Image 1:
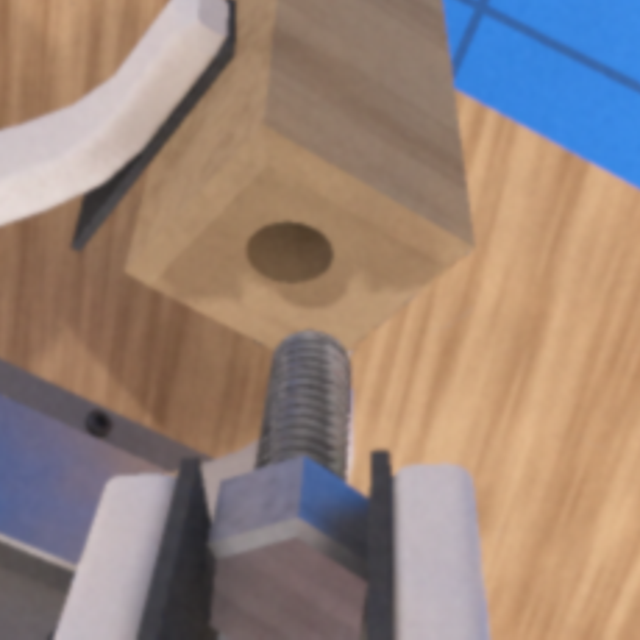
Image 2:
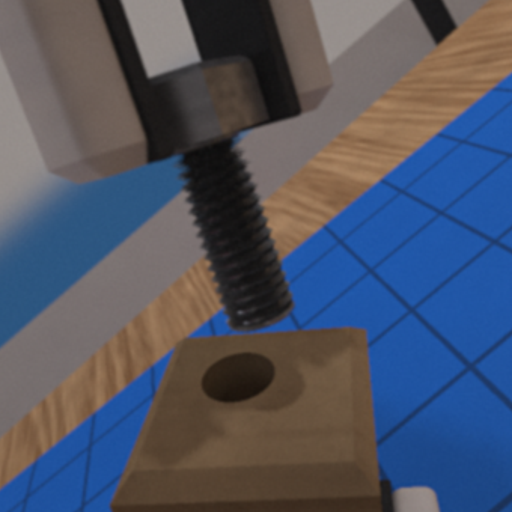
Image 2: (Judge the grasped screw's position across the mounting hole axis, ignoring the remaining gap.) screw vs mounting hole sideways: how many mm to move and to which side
4.1 mm, left
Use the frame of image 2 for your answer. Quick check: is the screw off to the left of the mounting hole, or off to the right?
It's off to the right.
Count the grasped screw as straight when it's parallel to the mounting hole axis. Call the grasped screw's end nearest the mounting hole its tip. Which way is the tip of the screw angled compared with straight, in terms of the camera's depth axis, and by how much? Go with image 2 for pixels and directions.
Toward the camera, 14°
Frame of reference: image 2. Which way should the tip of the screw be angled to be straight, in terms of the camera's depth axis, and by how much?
Away from the camera, 14°
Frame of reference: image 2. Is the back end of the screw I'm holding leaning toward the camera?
No.
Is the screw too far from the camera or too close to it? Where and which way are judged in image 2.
Too close to the camera, by 3.1 mm.
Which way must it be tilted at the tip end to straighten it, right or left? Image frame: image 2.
left
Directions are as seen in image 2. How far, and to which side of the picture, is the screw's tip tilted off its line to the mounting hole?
7° to the right
